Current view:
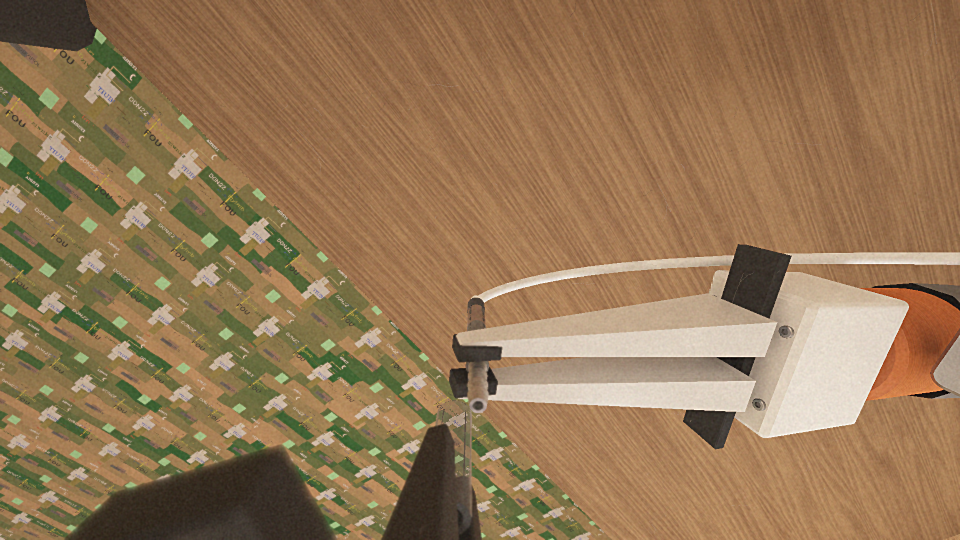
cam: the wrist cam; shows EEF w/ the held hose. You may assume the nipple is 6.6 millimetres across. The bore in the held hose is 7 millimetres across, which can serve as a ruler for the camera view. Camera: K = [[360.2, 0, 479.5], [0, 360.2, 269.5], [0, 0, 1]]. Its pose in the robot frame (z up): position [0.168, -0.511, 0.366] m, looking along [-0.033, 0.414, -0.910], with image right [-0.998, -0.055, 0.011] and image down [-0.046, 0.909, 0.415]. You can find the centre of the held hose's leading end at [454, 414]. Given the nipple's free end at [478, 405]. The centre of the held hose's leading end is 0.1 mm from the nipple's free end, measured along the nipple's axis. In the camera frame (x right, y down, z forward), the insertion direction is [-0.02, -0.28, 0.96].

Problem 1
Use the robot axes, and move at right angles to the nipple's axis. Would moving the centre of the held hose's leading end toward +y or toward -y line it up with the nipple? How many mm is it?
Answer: 3 mm -y

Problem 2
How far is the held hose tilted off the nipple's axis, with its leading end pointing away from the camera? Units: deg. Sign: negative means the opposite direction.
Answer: 0

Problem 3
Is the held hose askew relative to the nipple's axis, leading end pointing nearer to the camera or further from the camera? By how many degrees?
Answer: 0°

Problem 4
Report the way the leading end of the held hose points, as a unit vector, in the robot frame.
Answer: [0.00, 0.14, -0.99]

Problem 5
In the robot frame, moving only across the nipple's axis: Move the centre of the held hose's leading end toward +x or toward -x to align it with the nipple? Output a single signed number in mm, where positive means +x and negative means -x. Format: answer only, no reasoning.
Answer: -7

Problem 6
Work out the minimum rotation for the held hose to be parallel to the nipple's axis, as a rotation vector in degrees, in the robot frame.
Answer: [0, 0, 0]

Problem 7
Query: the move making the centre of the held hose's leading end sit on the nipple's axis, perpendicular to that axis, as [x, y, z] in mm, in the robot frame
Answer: [-6.9, -3.2, -0.5]

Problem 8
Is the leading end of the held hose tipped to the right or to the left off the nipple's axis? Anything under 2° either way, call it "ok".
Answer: ok

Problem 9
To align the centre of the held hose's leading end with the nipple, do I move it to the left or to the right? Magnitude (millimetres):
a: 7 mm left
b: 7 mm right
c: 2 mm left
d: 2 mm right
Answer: b

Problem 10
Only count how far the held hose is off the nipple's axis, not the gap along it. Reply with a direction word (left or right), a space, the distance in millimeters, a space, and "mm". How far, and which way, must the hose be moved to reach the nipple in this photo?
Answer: right 7 mm

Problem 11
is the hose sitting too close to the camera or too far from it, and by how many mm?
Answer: too far from the camera, 3 mm

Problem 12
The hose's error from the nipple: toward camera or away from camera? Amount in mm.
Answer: Away from camera, 3 mm.
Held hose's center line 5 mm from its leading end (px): [453, 426]
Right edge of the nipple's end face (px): [486, 405]
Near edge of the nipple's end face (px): [478, 398]
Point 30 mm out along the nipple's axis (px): [480, 495]
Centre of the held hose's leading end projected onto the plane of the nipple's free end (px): [454, 414]
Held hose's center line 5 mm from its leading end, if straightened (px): [453, 426]
